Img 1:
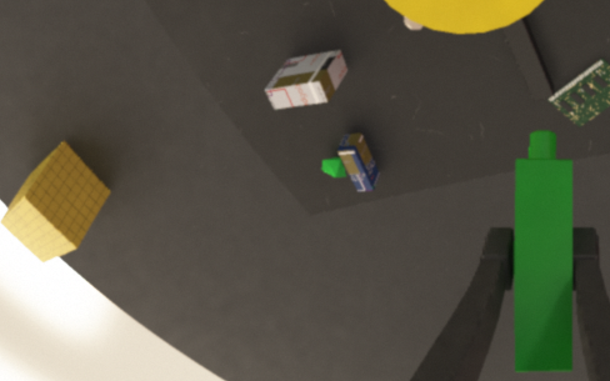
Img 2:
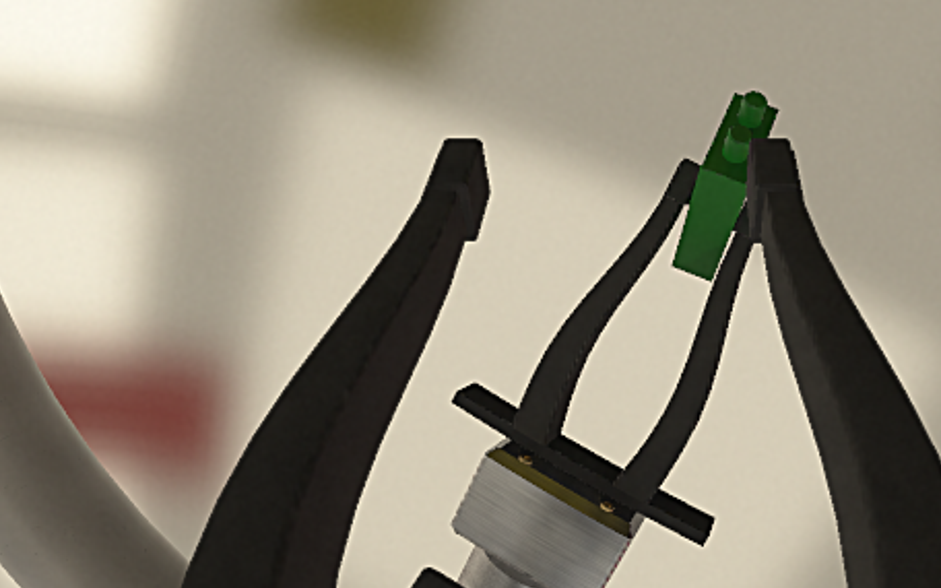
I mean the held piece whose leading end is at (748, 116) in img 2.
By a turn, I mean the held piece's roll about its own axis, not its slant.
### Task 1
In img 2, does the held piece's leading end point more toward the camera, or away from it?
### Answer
Toward
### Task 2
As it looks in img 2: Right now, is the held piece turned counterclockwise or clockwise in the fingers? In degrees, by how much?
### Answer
Counterclockwise, 7°
